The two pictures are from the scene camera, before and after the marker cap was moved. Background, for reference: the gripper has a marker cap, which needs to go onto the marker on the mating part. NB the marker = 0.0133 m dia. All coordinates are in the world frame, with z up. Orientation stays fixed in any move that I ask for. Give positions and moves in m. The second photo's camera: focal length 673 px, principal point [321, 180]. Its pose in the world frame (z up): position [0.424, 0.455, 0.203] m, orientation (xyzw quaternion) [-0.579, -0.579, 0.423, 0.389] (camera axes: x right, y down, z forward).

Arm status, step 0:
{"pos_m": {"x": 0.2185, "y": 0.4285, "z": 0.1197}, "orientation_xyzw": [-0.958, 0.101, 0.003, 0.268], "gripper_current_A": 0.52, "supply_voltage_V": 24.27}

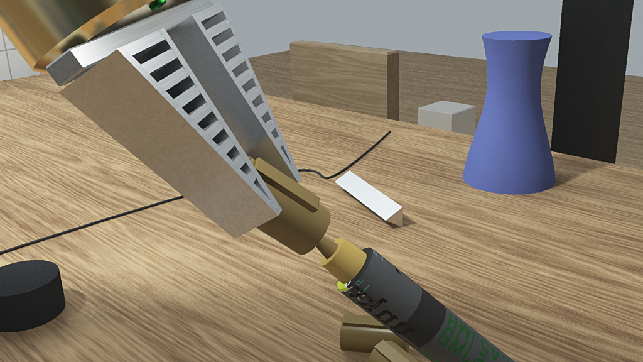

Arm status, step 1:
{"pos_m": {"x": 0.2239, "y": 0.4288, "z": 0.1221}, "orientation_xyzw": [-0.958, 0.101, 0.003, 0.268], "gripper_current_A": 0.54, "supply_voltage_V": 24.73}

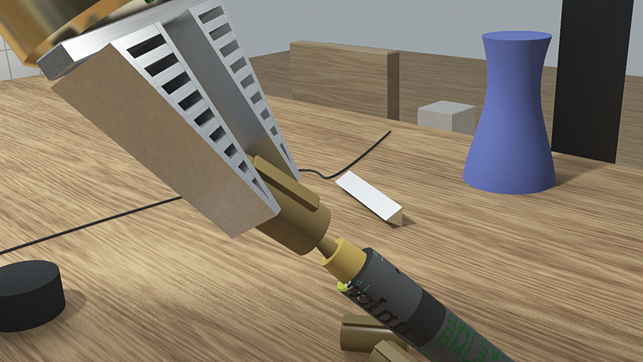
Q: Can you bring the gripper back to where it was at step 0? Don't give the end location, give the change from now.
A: {"x": -0.0054, "y": -0.0003, "z": -0.0024}
